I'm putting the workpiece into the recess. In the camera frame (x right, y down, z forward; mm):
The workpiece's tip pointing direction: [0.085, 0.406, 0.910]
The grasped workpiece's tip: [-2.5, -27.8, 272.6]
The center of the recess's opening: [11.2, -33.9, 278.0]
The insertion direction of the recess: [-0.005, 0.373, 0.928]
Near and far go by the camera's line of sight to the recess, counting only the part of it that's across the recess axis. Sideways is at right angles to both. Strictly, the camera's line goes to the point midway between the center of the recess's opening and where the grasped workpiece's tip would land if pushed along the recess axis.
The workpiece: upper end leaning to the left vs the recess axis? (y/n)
yes
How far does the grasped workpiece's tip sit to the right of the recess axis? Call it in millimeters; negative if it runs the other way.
-13.4
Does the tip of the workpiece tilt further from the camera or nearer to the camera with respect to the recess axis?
nearer
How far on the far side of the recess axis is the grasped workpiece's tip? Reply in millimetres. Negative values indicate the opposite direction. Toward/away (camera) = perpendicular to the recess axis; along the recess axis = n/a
-8.2
